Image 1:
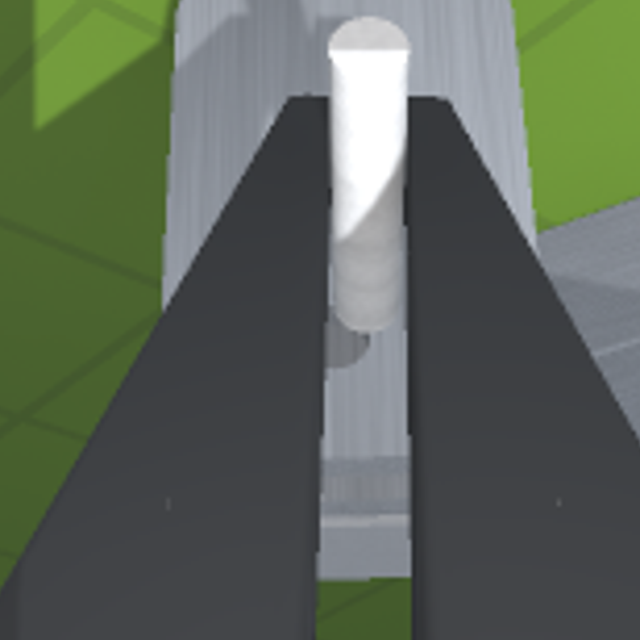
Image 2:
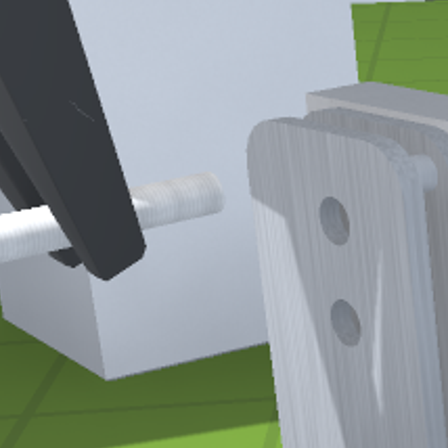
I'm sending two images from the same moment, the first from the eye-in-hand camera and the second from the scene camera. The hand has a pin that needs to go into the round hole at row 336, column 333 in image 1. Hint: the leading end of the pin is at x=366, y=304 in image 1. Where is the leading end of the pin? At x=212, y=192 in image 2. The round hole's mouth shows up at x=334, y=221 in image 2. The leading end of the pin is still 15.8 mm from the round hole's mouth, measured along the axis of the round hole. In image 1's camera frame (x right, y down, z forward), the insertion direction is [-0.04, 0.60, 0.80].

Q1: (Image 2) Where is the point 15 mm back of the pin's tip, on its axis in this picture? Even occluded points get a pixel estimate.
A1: x=104, y=216
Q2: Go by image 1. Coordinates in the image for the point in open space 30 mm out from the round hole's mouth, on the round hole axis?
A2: x=329, y=129
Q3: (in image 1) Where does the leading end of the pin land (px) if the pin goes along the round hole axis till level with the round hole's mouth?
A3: x=366, y=401
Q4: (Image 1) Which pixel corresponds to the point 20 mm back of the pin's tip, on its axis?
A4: x=368, y=152
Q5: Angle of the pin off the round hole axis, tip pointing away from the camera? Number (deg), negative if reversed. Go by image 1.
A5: 0
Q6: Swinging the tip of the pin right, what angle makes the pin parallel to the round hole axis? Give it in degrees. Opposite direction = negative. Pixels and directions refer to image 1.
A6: 0
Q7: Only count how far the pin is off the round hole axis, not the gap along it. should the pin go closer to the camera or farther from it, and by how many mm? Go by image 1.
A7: farther from the camera, 6.6 mm
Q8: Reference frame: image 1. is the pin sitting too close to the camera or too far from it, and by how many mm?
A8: too close to the camera, 6.6 mm
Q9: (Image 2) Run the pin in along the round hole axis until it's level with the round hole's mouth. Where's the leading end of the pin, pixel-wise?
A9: x=316, y=169
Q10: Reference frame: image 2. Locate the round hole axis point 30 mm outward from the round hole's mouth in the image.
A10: x=130, y=271
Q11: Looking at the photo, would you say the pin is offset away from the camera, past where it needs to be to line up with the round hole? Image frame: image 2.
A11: Yes
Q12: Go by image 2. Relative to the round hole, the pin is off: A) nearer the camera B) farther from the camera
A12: B
